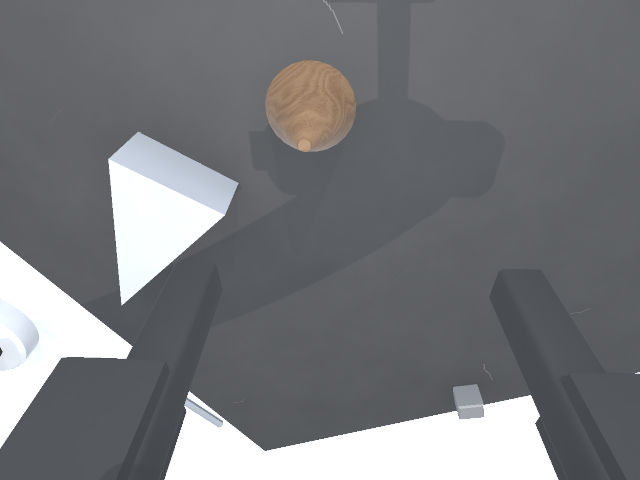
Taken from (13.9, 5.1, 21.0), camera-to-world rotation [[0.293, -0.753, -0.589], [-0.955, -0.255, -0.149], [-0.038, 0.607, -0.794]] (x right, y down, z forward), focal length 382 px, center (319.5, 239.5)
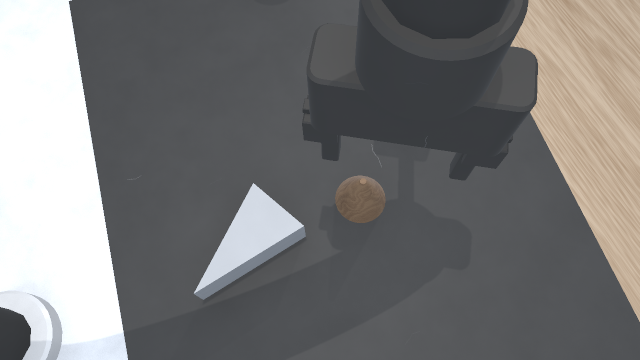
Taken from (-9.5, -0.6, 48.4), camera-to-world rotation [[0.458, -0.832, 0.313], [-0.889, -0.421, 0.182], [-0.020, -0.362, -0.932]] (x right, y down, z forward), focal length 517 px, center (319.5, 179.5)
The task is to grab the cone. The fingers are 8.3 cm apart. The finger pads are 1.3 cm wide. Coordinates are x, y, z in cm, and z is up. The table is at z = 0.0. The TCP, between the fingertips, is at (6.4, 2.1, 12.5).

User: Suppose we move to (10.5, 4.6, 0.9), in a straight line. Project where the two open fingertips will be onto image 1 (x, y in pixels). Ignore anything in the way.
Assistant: (239, 38) and (414, 39)

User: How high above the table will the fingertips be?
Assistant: 0.9 cm

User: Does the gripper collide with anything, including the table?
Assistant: No

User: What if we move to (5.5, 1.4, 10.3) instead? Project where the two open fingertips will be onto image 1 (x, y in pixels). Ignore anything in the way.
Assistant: (248, 259) and (476, 264)

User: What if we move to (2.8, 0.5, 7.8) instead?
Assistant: (266, 270) and (445, 274)

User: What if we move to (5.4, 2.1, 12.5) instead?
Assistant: (216, 298) and (476, 304)

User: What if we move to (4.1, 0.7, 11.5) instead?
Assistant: (254, 312) and (483, 318)

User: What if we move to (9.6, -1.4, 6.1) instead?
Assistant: (354, 136) and (563, 138)

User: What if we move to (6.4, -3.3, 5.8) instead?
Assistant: (369, 208) and (550, 210)

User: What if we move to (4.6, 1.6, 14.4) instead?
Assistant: (211, 368) and (494, 377)
